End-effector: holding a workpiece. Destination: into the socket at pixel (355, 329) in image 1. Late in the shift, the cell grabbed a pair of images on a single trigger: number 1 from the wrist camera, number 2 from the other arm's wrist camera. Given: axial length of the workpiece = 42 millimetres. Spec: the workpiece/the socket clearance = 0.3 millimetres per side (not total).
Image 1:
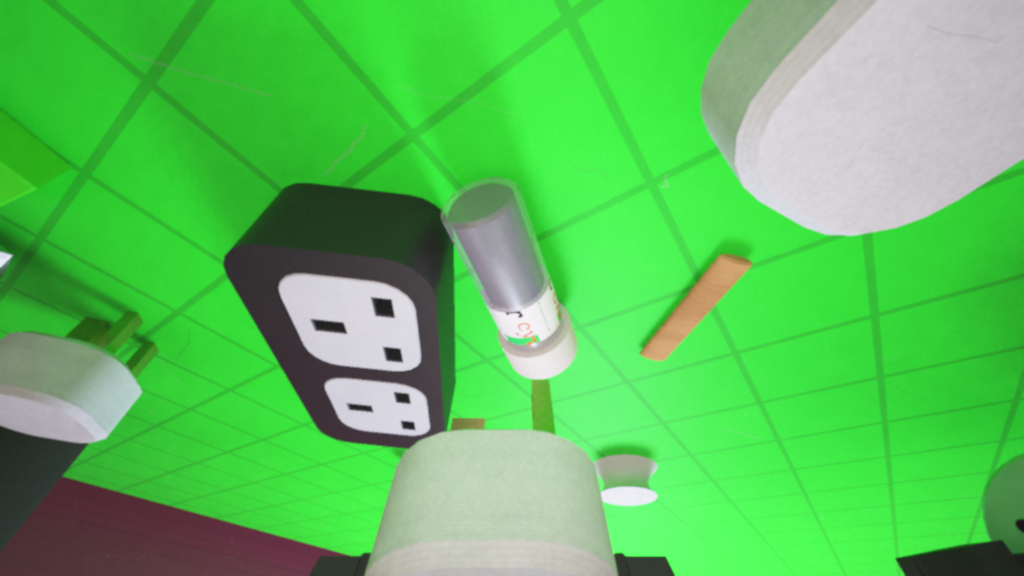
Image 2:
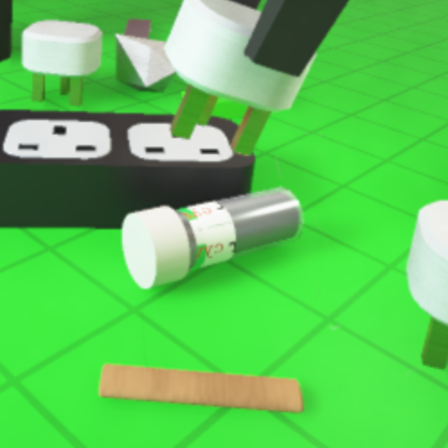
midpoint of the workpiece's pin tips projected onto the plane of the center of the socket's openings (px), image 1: [506, 344]
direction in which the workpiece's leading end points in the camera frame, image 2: [-0.37, 0.88, 0.30]
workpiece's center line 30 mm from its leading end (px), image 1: [495, 552]
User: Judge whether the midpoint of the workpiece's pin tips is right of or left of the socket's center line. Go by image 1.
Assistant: right
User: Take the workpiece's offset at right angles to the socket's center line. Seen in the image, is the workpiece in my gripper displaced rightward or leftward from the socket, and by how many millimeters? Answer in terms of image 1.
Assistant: Rightward, 42.6 mm
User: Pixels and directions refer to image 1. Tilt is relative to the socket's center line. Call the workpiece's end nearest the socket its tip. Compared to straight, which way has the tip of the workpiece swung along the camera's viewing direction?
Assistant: Away from the camera
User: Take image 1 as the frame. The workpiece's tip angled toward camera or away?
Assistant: away
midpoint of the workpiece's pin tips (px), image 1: [499, 422]
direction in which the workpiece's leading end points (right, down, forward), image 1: [0.00, -0.48, 0.88]
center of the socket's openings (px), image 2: [179, 140]
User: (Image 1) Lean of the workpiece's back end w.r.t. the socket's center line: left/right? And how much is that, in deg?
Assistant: left, 1 deg
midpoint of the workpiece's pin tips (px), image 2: [202, 130]
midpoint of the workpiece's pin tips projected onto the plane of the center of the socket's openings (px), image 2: [196, 192]
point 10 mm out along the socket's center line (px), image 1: [342, 358]
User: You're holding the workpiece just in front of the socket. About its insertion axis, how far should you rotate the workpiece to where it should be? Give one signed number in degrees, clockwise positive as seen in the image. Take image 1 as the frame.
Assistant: +6°
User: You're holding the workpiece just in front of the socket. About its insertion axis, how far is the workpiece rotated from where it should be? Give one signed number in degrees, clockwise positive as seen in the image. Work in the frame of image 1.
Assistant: -6°
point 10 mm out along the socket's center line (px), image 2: [181, 118]
